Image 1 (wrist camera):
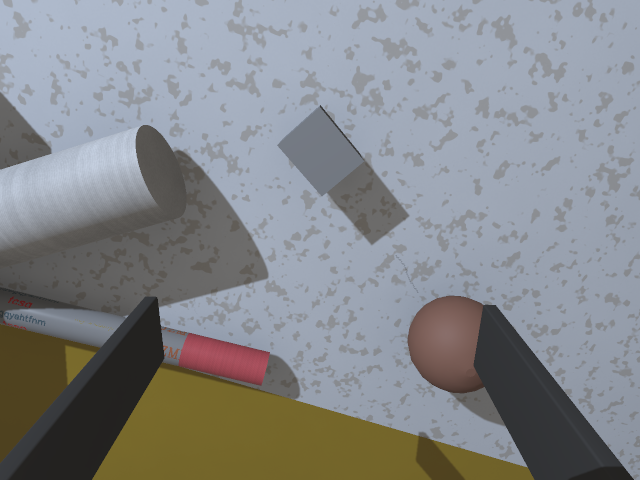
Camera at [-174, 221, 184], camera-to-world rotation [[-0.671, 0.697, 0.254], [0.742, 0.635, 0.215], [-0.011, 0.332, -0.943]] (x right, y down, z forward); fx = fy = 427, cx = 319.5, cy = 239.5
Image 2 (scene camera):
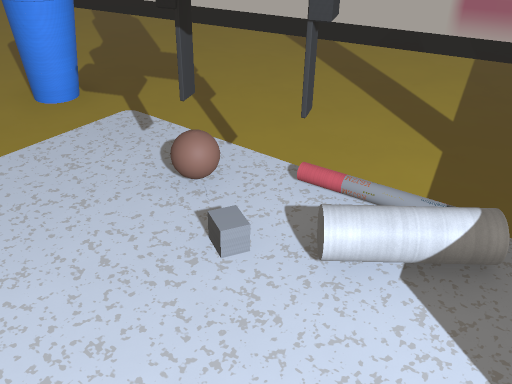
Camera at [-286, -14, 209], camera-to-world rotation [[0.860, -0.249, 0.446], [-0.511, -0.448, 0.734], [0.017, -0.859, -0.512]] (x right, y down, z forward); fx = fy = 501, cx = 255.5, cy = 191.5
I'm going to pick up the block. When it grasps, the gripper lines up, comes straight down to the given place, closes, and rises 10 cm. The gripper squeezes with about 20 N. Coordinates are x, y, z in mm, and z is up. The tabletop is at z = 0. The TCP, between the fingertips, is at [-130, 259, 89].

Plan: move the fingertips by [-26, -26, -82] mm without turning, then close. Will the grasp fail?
No
